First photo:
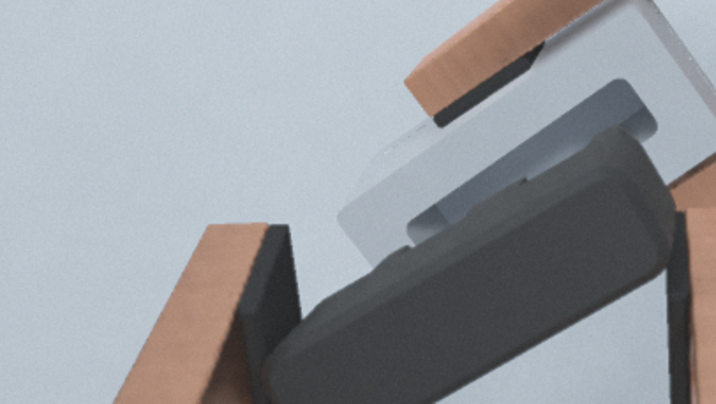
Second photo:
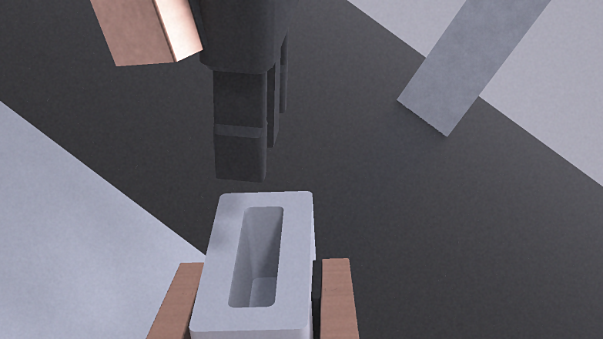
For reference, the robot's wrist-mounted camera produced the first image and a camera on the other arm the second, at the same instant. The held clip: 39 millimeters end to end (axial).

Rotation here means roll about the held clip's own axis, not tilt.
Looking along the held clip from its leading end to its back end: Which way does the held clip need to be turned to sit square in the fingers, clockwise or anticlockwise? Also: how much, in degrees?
Anticlockwise, 29°
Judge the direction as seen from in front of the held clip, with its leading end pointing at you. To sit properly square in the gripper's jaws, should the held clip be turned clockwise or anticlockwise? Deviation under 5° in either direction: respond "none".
Anticlockwise
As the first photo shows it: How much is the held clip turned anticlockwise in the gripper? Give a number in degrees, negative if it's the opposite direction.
29
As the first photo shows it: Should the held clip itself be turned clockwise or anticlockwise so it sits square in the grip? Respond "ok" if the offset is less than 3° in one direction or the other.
Clockwise
